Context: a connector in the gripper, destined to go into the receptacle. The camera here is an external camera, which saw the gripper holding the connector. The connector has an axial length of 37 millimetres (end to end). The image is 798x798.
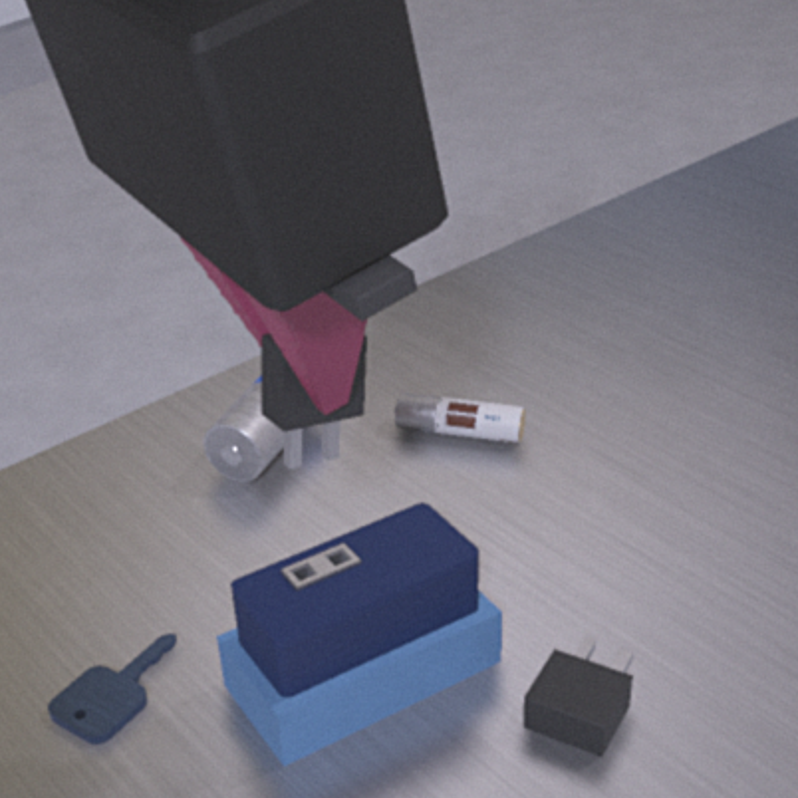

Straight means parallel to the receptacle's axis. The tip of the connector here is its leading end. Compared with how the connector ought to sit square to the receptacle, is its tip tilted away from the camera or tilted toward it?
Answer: Toward it

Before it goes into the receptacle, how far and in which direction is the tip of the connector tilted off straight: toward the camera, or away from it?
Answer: 10° toward the camera

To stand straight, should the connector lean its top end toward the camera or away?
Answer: toward

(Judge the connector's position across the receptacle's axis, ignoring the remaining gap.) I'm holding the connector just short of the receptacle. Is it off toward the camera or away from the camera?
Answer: It's off toward the camera.

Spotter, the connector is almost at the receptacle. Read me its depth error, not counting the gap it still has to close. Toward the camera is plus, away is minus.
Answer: +4 mm

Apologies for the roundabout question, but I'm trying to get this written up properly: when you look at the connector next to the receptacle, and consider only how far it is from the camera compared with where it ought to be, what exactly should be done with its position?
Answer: Move it farther from the camera

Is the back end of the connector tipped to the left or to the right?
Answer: right
